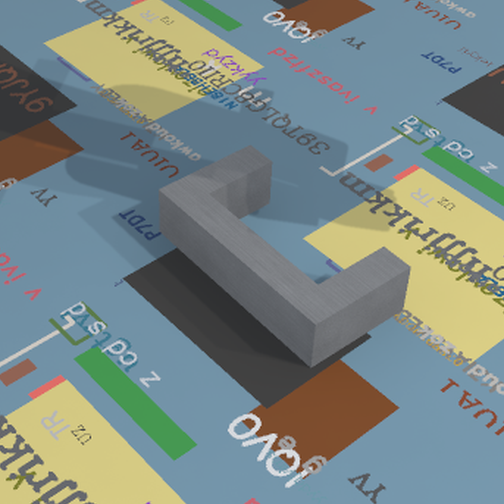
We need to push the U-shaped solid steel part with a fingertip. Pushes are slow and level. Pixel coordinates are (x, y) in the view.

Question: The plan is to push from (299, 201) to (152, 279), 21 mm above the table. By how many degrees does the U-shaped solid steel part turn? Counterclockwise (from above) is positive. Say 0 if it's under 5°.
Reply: 40
